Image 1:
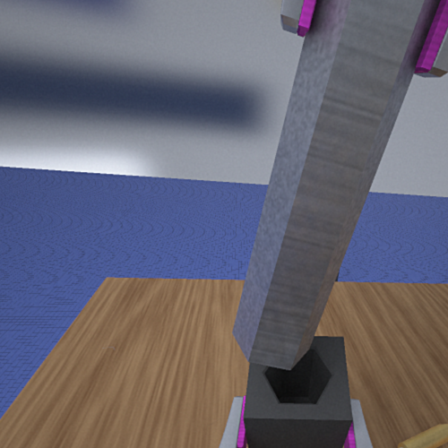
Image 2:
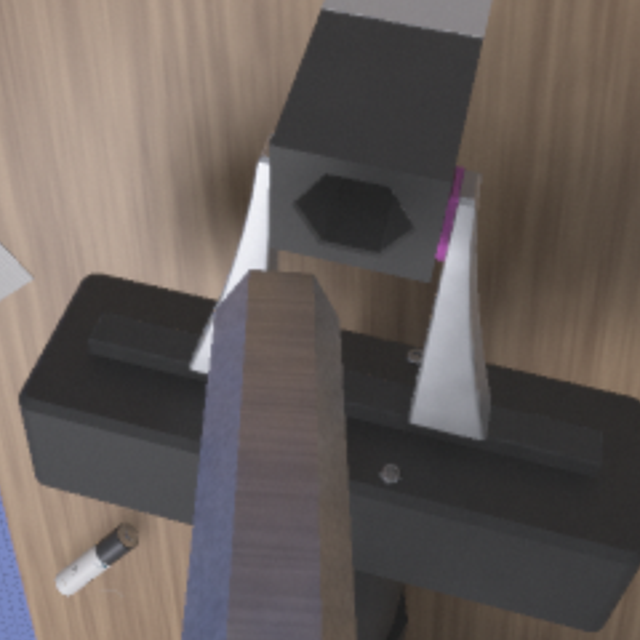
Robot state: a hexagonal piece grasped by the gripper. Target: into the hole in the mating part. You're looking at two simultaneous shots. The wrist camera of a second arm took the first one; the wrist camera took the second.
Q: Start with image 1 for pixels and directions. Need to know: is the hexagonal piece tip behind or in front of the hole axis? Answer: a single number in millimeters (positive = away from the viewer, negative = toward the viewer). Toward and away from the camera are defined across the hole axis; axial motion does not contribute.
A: -3.2
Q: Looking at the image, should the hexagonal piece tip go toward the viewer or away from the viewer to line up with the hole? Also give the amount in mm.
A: away, 3.2 mm
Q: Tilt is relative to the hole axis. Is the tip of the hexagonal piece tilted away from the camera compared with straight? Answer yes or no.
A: no
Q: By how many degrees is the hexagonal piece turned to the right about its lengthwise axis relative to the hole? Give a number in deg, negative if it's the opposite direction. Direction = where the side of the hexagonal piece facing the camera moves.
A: -1
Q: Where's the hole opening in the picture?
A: (298, 373)
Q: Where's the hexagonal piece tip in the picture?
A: (270, 343)
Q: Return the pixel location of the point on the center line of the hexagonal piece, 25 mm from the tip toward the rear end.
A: (294, 267)
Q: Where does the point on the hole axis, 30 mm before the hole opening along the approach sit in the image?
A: (302, 317)
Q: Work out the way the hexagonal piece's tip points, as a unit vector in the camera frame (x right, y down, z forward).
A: [-0.27, 0.86, 0.43]
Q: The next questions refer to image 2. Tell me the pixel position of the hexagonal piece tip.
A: (277, 310)
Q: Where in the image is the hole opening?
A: (353, 217)
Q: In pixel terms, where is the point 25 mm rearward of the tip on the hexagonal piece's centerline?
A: (274, 412)
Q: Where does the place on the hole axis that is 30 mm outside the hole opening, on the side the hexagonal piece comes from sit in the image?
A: (314, 349)
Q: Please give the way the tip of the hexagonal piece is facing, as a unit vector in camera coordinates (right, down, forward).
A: [0.02, -0.58, 0.82]
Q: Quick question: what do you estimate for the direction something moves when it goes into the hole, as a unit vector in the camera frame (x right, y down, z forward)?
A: [0.26, -0.75, 0.61]
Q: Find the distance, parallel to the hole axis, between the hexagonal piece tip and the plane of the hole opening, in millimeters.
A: 22.0 mm
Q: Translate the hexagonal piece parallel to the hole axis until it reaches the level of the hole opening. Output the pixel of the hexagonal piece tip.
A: (307, 218)
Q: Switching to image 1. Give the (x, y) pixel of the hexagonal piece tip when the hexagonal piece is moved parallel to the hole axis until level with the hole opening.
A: (271, 381)
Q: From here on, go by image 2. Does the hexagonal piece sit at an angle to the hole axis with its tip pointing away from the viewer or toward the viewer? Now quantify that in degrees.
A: away, 18°
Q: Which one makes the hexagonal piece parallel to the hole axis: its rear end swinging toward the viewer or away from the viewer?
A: away
